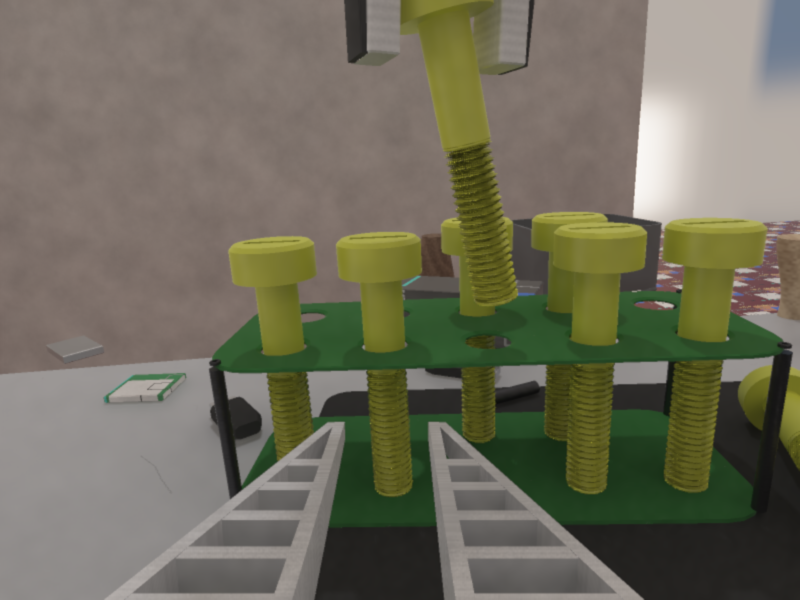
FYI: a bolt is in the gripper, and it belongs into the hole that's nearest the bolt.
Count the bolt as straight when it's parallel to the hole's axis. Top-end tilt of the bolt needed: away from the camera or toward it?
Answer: The top end needs tilting 5° away from the camera.
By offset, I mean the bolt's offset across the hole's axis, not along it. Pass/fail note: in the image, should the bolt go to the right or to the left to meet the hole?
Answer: To the left
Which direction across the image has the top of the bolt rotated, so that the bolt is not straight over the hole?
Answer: Left
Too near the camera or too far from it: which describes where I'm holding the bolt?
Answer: Too near the camera.
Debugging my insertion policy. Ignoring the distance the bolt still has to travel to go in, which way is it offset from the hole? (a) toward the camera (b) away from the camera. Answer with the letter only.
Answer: a
